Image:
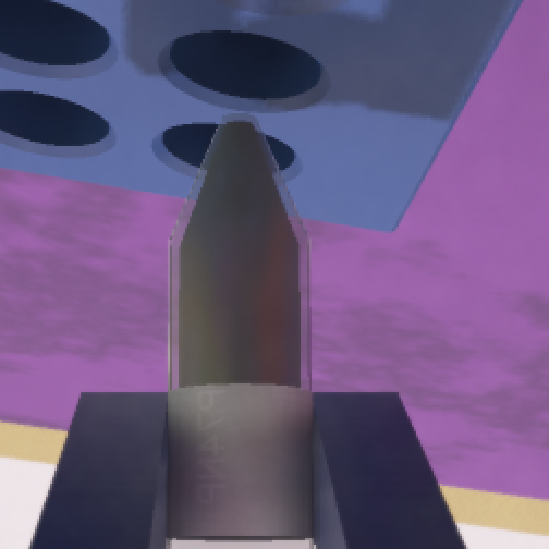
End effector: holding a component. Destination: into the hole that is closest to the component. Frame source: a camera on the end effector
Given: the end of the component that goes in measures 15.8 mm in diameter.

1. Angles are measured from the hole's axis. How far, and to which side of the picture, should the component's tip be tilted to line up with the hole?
9° to the right
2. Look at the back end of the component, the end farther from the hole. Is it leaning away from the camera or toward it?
Away
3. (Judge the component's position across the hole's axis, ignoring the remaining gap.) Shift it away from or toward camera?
Toward
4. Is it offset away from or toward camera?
Away
